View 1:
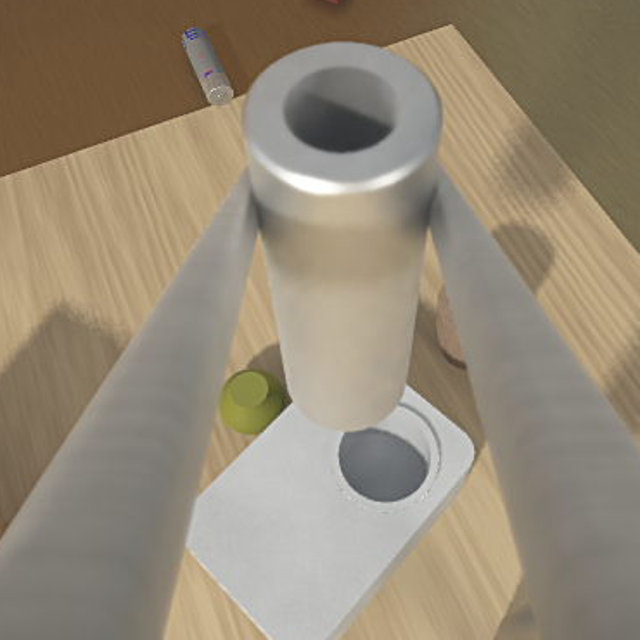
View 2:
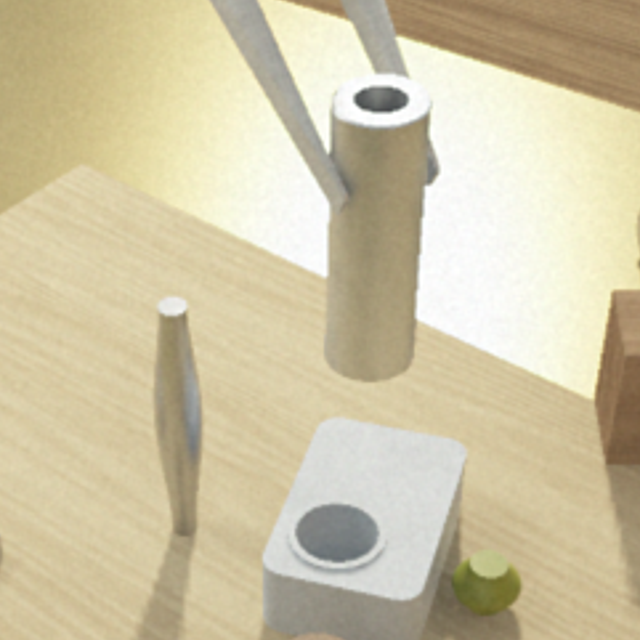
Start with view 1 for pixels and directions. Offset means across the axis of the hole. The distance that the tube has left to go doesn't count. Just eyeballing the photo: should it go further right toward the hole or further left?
It should go further right.
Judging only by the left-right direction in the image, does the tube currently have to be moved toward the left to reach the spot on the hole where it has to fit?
No
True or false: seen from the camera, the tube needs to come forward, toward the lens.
False
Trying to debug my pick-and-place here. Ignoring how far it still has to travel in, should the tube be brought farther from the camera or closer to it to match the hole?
Farther
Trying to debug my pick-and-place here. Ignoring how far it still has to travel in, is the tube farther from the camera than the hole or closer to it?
Closer
